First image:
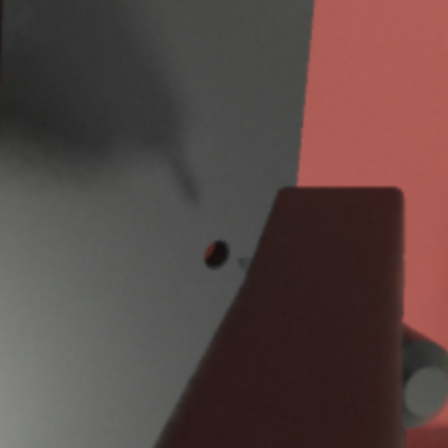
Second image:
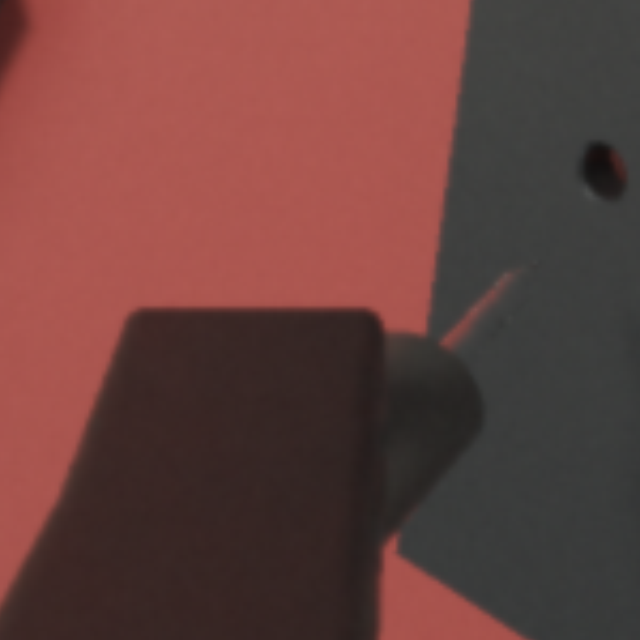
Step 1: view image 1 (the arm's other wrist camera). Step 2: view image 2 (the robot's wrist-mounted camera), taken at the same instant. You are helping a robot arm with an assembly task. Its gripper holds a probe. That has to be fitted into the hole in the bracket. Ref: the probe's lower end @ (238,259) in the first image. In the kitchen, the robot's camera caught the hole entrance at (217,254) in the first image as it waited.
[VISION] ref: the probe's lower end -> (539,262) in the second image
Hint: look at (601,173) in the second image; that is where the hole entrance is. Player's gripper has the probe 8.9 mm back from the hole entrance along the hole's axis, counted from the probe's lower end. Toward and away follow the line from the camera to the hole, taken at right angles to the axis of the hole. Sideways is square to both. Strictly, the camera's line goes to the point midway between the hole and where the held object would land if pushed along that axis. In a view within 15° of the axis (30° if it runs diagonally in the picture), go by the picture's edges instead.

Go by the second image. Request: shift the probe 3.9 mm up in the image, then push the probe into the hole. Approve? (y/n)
No. Tilt the probe's rear end 16° up in the image and 7° away from the camera, pivoting on its tip. Then make that move, and guide it straight in.
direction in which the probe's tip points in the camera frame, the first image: [-0.48, -0.13, 0.87]
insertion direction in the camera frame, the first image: [-0.68, -0.25, 0.69]
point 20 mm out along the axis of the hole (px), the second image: (397,253)
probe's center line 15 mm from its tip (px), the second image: (429,382)
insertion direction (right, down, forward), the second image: [0.68, -0.25, 0.69]
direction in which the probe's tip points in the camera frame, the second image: [0.48, -0.45, 0.75]
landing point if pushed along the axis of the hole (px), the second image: (624,226)
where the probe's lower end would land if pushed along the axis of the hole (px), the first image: (203,238)

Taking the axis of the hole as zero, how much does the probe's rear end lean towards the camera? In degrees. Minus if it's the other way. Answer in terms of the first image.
17

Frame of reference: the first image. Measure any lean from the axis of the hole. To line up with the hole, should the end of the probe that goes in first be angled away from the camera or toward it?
toward
